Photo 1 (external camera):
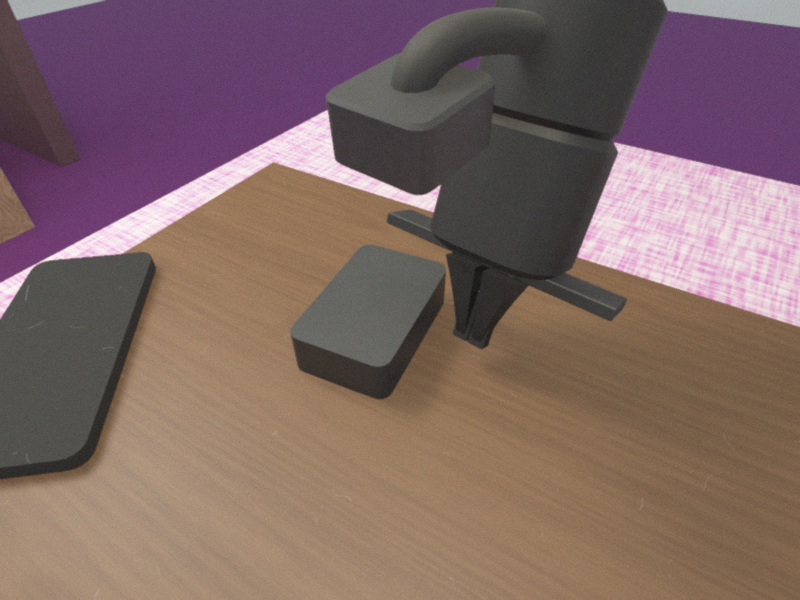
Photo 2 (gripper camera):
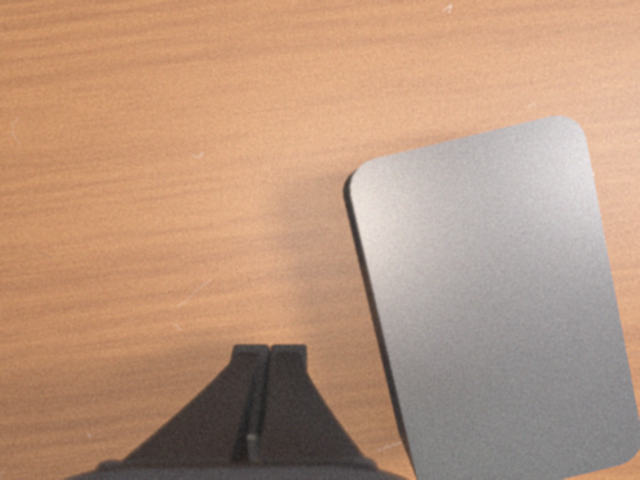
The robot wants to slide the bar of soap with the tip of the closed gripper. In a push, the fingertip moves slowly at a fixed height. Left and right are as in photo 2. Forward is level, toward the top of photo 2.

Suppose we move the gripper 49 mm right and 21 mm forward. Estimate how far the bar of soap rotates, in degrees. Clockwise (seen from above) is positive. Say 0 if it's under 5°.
15
